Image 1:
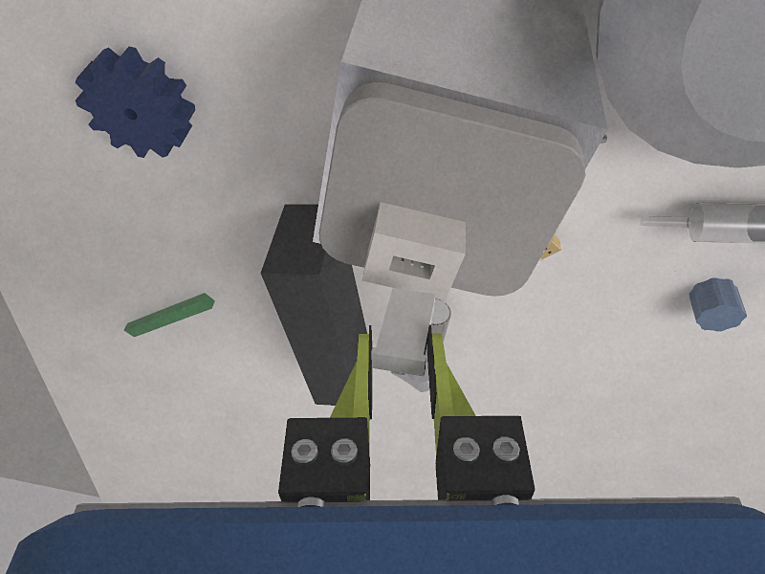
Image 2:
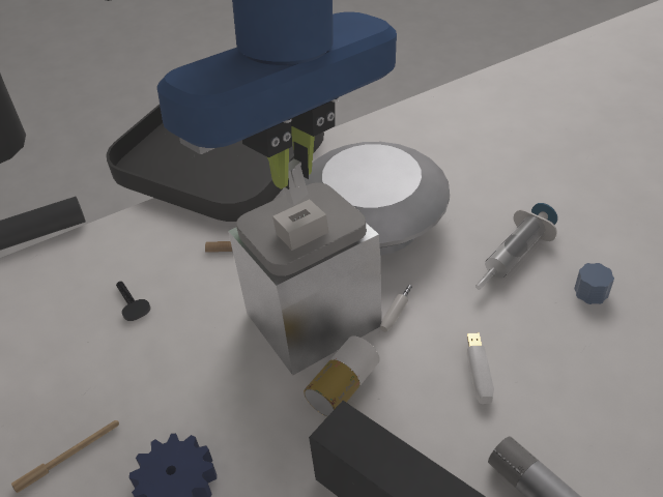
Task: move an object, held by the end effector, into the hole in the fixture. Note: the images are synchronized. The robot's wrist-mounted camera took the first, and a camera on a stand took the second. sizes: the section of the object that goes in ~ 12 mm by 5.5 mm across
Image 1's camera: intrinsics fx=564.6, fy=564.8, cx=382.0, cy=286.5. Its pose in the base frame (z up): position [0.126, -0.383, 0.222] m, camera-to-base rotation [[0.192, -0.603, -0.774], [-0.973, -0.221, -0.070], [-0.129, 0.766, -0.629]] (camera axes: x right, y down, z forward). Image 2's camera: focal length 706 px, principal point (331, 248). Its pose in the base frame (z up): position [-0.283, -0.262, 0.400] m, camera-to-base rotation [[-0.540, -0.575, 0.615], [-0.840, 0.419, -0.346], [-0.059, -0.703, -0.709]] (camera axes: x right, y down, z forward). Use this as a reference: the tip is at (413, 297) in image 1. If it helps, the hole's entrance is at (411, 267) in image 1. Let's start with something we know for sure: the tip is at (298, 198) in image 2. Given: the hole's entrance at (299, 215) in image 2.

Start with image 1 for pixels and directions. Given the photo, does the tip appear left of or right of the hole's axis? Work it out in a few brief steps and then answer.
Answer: Tip at (413, 297), hole at (411, 267)
Gap along the axis ≈ 12.0 mm
Pushed straight in, it lands at (416, 267)
Its miss has a component of 5.0 px right
Scale that way ≈ 3.4 px/mm
Offset = 5.0 / 3.4 = 1.5 mm
=> right
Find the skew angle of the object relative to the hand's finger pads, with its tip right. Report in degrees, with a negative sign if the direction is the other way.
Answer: 12
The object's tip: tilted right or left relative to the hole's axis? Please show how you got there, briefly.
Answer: Tip at (413, 297)
20 mm back along its center line: (400, 352)
If it were straight, that would be at (407, 354)
The difference has a component of 7.4 px left
At about 3.93 px/mm, that's 7.4 / 3.93 = 1.9 mm
Its rear end leans asin(1.9 / 20) = 5° that way, so its tip points right
=> right
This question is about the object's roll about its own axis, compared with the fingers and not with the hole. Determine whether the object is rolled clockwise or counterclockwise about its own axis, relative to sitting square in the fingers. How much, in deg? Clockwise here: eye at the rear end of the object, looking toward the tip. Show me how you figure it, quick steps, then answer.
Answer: Across its tip, its midline runs from (392, 294) to (435, 300)
Square in the fingers, that would run from (392, 294) to (435, 300)
So it's rolled about 0°
=> 0 degrees
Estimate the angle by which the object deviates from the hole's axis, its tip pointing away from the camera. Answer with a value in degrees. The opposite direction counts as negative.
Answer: 1
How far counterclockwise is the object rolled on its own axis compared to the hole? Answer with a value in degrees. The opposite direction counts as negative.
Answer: 13
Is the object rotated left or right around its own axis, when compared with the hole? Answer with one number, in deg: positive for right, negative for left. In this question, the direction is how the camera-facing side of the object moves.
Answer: -13
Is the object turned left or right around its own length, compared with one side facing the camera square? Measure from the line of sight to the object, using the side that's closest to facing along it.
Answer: left
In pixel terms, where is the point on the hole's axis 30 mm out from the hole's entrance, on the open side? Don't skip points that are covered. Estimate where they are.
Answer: (402, 348)
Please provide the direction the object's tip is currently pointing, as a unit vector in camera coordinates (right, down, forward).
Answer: [0.20, -0.69, 0.70]
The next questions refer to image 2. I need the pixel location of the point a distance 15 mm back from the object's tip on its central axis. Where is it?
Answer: (292, 178)
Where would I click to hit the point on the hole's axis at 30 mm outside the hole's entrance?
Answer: (292, 175)
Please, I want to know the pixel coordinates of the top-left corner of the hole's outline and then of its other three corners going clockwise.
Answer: (287, 217), (305, 208), (310, 213), (292, 222)
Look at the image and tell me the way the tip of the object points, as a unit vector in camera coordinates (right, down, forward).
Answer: [0.18, 0.71, 0.68]
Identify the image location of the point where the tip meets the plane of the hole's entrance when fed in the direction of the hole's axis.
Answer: (300, 214)
